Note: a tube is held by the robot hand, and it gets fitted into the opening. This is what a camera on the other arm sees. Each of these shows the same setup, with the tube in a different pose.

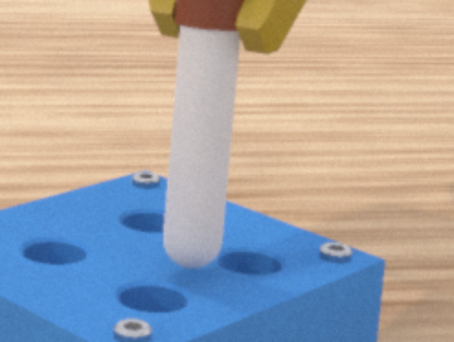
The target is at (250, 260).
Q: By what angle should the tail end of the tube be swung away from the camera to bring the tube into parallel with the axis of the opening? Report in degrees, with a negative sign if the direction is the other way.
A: -4.7
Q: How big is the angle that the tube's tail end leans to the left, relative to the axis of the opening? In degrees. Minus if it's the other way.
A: -1.0
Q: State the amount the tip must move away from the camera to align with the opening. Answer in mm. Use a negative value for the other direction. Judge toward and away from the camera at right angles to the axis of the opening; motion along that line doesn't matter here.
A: 9
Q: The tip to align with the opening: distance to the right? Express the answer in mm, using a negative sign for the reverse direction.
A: 9
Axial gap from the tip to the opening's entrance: 2 mm

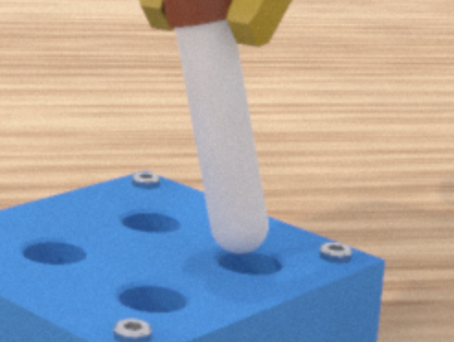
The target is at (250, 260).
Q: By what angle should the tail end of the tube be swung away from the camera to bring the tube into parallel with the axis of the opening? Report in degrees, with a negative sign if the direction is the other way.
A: -2.8
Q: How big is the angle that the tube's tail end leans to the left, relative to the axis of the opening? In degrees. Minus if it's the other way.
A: 13.7
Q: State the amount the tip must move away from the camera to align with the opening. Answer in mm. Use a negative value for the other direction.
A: 3
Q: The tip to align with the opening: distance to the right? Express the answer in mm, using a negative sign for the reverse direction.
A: 1
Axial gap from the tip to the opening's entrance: 2 mm
